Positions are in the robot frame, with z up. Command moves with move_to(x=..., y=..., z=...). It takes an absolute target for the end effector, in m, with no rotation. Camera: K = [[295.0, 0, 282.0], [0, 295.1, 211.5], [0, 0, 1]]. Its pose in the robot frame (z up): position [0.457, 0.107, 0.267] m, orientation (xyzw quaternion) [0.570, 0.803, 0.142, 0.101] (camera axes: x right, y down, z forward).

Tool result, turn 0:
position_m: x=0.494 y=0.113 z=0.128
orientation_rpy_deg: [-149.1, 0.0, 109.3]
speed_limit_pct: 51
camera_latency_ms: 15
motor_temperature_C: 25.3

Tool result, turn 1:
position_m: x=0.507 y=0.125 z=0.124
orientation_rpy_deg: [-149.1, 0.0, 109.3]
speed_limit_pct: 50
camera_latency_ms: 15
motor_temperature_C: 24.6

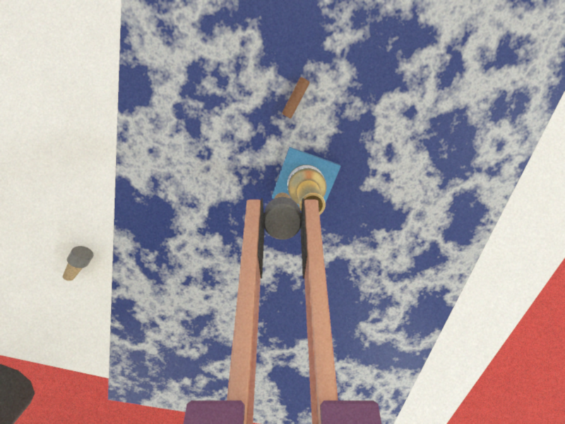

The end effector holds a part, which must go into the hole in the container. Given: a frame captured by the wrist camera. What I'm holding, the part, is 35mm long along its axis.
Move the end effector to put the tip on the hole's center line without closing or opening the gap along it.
move_to(x=0.511, y=0.148, z=0.124)
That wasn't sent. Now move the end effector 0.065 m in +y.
move_to(x=0.507, y=0.190, z=0.124)
